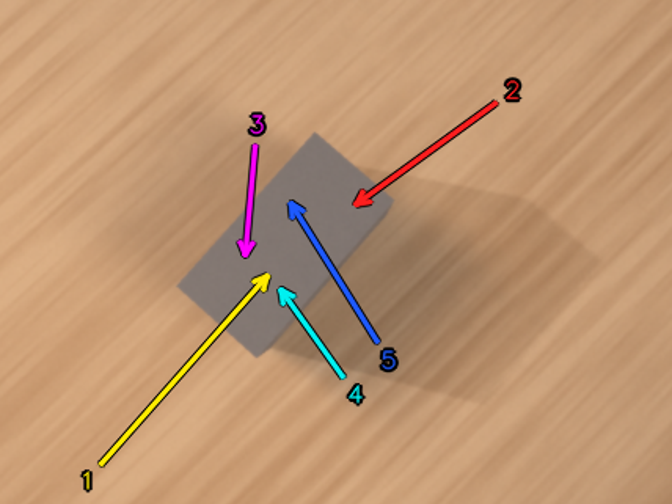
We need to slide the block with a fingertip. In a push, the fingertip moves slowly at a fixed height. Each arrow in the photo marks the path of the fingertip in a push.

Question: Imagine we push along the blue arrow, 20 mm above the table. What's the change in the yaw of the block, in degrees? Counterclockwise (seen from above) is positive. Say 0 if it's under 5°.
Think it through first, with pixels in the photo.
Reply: The push goes from (377, 341) to (291, 203).
In the photo, it goes mostly up.
The center of mass is at (291, 247).
The push's line passes right of the center of mass.
Pushing up, right of the center of mass, turns it counterclockwise.
Answer: 31
